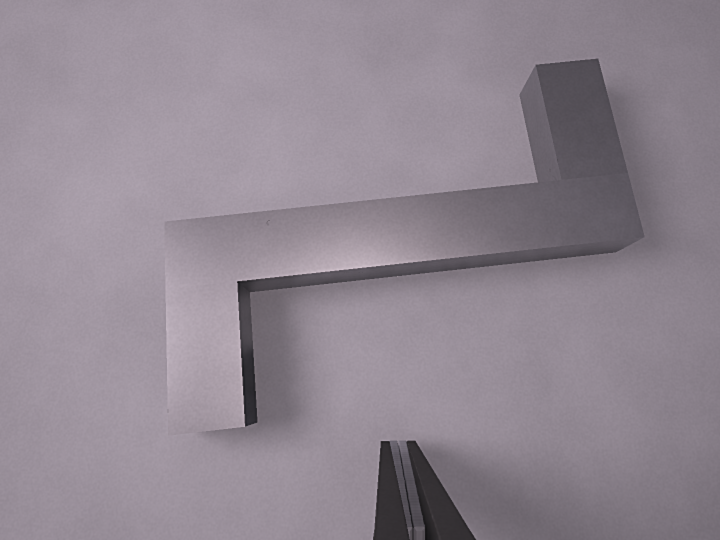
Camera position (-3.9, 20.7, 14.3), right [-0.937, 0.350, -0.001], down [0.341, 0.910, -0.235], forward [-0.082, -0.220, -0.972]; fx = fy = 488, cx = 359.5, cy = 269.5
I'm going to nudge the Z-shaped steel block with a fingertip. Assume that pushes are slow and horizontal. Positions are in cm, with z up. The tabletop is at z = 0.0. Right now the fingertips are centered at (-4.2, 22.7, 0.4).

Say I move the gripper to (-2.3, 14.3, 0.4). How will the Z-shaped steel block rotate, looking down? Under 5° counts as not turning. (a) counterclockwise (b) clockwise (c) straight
b

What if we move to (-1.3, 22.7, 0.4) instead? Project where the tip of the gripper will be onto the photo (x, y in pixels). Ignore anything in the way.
(296, 498)
